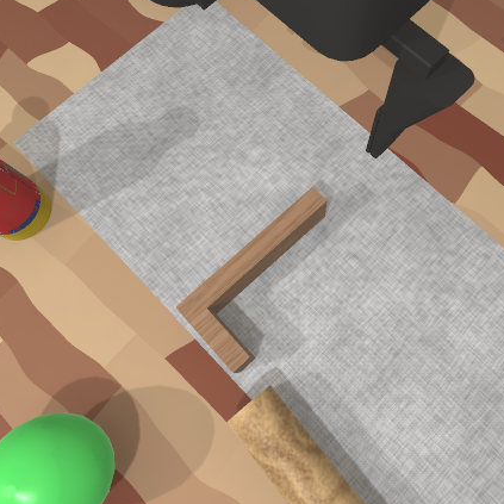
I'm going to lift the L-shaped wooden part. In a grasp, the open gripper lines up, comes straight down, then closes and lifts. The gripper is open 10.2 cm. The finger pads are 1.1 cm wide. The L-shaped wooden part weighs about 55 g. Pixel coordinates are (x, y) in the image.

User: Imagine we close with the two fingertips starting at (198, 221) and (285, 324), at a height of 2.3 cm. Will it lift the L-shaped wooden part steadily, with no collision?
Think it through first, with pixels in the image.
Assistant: Way in: clear.
The fingers overlap it by 1.0 cm from their tips.
Width at the pads: 1.5 cm
Once gripped, the pads press on it head-on.
Weight: about 55 g
Center of mass: (248, 279), 0.8 cm horizontally from the middle of where it's gripped
The pads can hold that.
Answer: Yes.
